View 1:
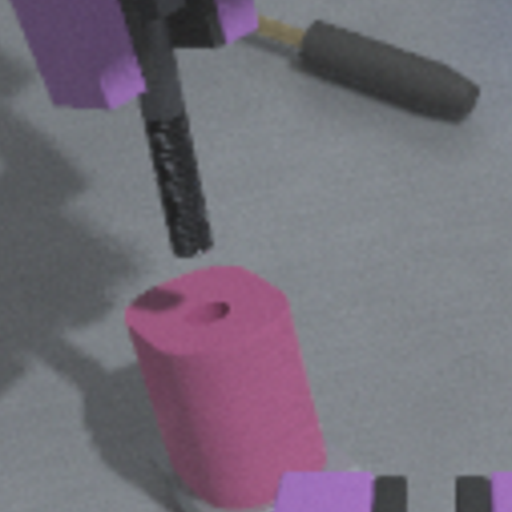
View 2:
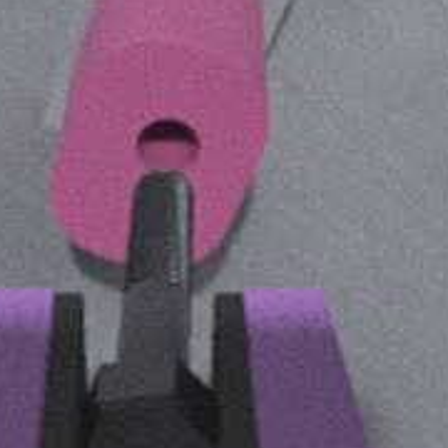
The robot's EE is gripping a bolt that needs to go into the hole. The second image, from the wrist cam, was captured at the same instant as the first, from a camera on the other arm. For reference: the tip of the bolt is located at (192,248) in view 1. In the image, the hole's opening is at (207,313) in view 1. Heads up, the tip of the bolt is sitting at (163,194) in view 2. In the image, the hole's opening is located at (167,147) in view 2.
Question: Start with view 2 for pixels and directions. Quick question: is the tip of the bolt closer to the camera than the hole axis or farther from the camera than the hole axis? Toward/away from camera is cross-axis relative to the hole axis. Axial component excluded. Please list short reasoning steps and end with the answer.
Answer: View 2: tip at (163,194), hole at (167,147)
View 1: tip at (192,248), hole at (207,313)
Let g be the gap along the axis, d the offset away from view 2's camera, and s the offset to the right in view 2
s ≈ -0.2 mm
In view 2 it looks 4.6 mm out along the axis: 0.5 g + 0.86 d = 4.6
In view 1 it looks 9.1 mm out along the axis: 0.91 g + 0.35 d - 0.24 s = 9.1
Solving: g = 10.2 mm, d = -0.6 mm
Final answer: closer

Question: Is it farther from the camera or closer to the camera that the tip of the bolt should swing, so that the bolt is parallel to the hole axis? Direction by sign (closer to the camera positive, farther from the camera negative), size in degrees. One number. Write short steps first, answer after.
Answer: Tip at (163,194)
30 mm back along its center line: (152,374)
If it were straight, that would be at (149,403)
The difference has a component of 27.6 px closer to the camera
At about 9.72 px/mm, that's 27.6 / 9.72 = 2.8 mm
Its rear end leans asin(2.8 / 30) = 5° that way, so its tip points farther from the camera
Final answer: 5
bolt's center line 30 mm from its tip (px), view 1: (150,44)
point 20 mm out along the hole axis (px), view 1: (171,184)
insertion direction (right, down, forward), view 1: [0.17, 0.79, 0.59]
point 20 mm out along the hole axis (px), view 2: (160,259)
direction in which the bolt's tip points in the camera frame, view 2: [0.04, -0.56, 0.82]
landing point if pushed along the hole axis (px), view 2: (166,140)
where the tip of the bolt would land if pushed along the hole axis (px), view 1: (211,313)

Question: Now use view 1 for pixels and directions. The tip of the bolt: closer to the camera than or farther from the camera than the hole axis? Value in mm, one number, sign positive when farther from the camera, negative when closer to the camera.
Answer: -0.5
